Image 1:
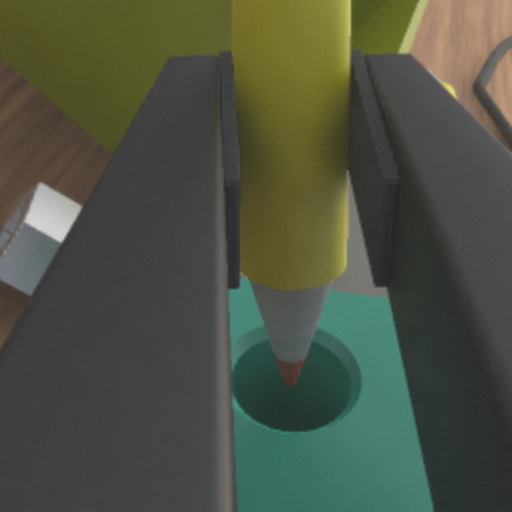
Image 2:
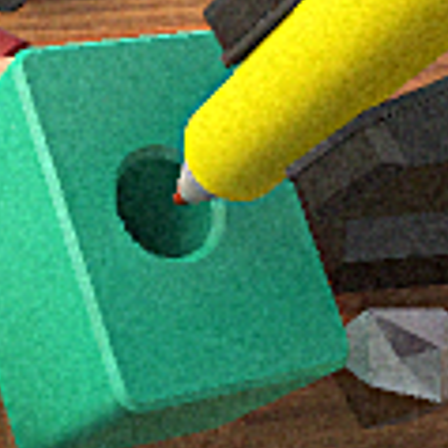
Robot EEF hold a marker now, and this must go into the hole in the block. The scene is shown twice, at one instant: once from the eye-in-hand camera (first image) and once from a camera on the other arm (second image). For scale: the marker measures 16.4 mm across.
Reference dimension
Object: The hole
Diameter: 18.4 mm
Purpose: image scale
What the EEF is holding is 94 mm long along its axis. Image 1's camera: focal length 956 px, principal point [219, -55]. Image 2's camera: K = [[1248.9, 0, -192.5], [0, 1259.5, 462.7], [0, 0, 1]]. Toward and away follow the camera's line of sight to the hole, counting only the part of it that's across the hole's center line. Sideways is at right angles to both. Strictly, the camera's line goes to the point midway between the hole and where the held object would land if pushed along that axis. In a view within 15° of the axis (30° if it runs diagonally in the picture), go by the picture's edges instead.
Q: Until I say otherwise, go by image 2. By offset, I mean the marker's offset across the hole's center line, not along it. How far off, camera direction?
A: 1.7 mm too far from the camera.
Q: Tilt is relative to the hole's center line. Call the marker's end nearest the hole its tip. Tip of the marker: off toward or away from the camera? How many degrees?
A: Away, 10°
